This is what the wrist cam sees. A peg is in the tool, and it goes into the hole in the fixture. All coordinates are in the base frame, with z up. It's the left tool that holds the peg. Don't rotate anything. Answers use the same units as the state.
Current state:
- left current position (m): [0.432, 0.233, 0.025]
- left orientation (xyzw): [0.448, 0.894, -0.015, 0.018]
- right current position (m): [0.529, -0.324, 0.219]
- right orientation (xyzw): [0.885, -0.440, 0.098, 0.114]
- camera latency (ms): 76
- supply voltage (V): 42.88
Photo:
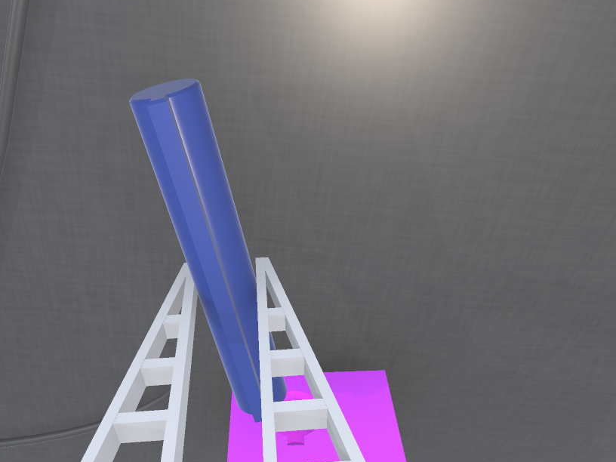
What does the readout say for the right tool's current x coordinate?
0.529

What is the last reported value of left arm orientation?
[0.448, 0.894, -0.015, 0.018]
